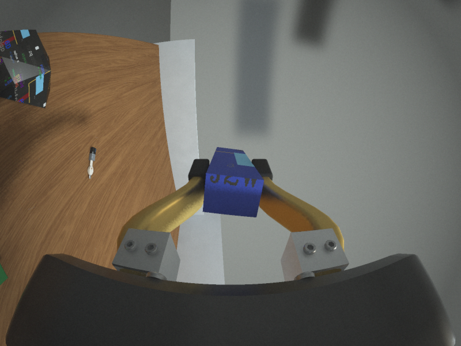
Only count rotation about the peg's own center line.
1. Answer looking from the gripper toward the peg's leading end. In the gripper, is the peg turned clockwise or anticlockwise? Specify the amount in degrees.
clockwise, 8°

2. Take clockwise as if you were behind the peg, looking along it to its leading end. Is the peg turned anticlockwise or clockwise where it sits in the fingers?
clockwise

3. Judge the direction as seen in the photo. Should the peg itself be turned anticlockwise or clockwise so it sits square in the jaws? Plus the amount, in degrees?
anticlockwise, 8°
